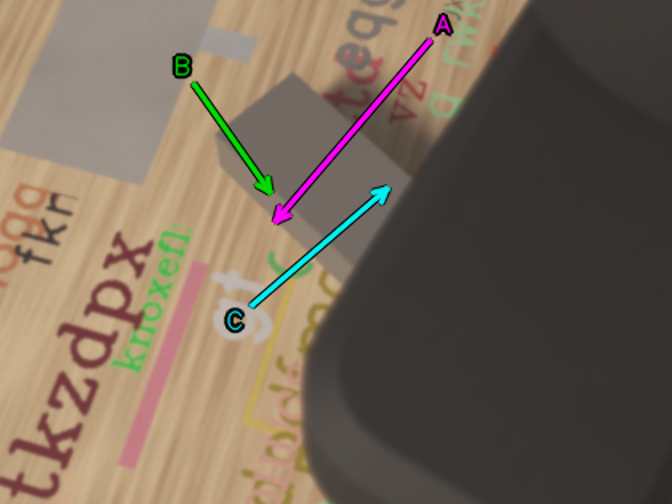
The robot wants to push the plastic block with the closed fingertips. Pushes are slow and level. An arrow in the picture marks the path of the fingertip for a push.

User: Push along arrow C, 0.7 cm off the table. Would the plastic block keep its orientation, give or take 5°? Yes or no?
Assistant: No
